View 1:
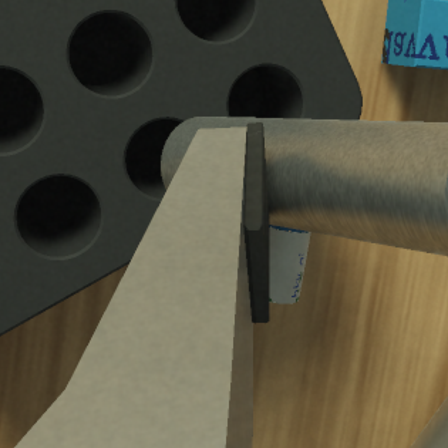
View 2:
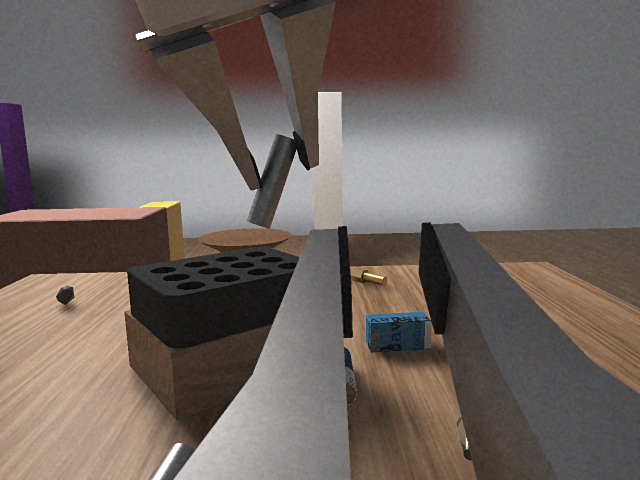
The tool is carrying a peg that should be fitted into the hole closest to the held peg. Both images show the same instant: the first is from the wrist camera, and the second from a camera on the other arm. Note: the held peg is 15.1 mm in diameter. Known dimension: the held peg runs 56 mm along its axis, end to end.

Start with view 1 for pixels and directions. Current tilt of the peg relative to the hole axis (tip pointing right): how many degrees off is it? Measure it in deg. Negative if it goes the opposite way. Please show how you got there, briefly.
Tip at [201, 163]
30 mm back along its center line: [328, 176]
If it were straight, that would be at [254, 201]
The difference has a component of 79.1 px right
At about 7.32 px/mm, that's 79.1 / 7.32 = 10.8 mm
Its rear end leans asin(10.8 / 30) = 21° that way, so its tip points left
Answer: -21
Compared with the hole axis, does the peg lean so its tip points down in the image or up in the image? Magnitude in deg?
down, 4°
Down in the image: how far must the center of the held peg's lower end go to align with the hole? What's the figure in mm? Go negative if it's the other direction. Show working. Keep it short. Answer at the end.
Tip at [201, 163], hole at [166, 159]
Gap along the axis ≈ 29.0 mm
Pushed straight in, it lands at [167, 139]
Its miss has a component of 19.9 px up in the image
Scale that way ≈ 5.17 px/mm
Offset = 19.9 / 5.17 = 3.8 mm
Answer: 3.8
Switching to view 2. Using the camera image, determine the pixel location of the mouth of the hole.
[260, 271]
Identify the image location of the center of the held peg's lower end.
[258, 224]
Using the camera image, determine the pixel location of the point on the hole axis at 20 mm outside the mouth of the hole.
[258, 240]
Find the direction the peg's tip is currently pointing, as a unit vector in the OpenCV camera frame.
[-0.32, 0.95, 0.03]
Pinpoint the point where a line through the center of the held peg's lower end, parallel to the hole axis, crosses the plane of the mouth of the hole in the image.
[260, 270]
